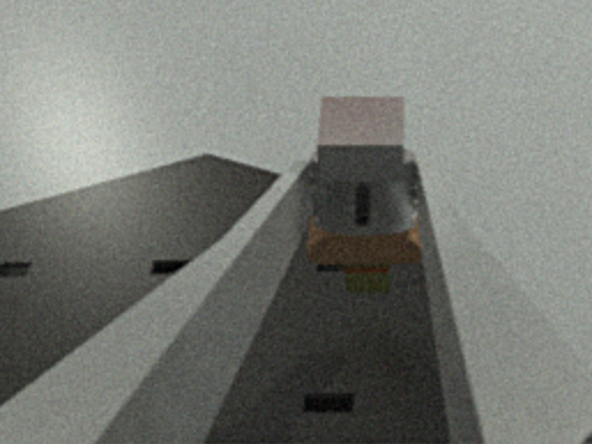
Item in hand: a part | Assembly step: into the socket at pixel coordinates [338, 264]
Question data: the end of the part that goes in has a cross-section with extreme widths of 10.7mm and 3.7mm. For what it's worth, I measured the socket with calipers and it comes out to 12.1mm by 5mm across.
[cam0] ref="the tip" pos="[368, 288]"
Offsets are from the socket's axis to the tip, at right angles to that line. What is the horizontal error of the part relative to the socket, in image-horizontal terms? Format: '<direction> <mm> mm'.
right 7 mm

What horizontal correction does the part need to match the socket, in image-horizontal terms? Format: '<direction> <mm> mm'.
left 7 mm

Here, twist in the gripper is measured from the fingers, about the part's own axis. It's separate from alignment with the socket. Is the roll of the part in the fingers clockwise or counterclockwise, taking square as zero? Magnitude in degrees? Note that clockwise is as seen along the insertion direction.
0 deg

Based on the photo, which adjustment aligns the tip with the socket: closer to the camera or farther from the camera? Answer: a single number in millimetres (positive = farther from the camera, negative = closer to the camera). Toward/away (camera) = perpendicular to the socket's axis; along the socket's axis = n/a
16

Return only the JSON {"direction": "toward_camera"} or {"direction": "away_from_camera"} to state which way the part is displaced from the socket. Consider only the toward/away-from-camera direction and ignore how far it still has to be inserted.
{"direction": "toward_camera"}

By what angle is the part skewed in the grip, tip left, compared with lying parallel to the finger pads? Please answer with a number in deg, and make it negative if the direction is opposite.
0

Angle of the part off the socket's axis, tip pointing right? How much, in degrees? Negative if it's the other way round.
-1
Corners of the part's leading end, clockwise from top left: [348, 282], [388, 282], [388, 293], [347, 293]
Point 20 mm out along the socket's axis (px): [332, 215]
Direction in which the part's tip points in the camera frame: [0.00, 0.73, 0.69]
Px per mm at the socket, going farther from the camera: 2.8
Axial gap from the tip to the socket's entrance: 9 mm
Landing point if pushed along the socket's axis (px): [369, 309]
